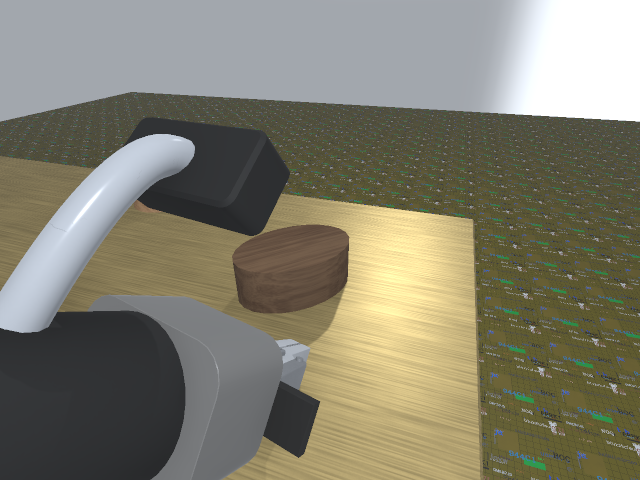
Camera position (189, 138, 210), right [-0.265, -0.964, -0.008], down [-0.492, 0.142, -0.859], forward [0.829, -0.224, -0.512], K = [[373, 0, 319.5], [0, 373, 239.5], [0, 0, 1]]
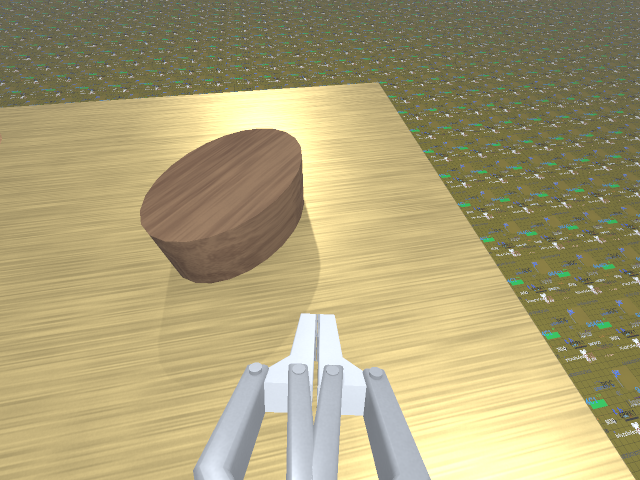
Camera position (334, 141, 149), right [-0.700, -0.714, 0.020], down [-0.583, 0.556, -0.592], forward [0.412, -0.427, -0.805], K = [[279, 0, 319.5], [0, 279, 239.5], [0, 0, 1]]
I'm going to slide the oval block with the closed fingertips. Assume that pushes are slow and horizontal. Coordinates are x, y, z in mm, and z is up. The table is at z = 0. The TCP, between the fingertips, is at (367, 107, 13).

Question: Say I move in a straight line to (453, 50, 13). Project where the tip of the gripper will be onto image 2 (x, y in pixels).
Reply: (290, 184)

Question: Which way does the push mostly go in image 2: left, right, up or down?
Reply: up

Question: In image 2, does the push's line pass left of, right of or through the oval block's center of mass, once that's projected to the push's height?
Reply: Right of it

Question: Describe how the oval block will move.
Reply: It slides, and turns counterclockwise by about 20° (seen from above).

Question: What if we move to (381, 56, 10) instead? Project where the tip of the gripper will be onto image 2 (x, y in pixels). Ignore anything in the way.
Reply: (361, 253)
